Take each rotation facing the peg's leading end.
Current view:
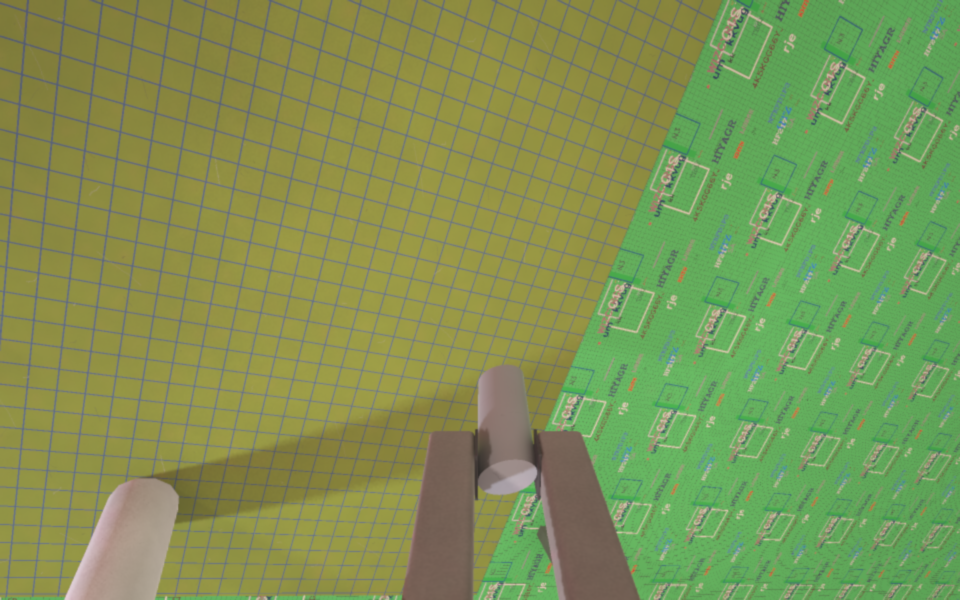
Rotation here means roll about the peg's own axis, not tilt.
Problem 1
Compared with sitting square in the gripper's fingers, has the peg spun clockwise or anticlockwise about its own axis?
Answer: clockwise

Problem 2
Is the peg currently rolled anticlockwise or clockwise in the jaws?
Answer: clockwise
